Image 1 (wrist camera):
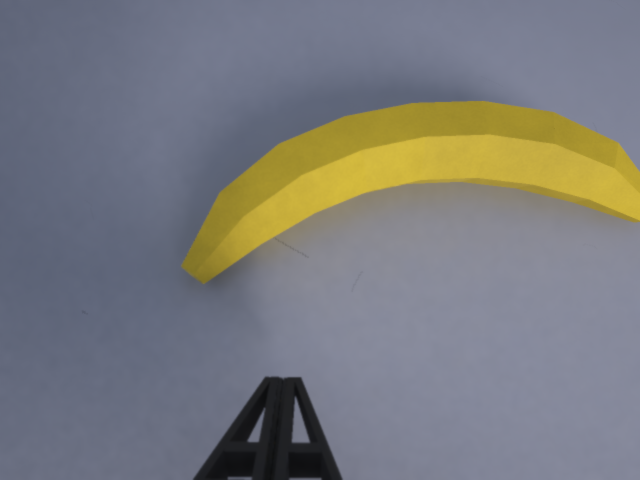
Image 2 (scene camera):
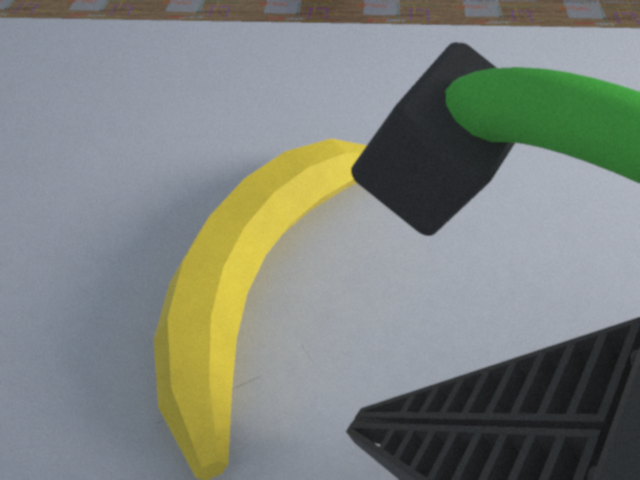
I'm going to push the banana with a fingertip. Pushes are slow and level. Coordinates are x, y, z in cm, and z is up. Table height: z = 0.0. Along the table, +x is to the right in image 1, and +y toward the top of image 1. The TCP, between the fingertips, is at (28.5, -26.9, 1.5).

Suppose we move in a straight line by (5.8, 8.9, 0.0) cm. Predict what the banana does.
It slides along with almost no turn.
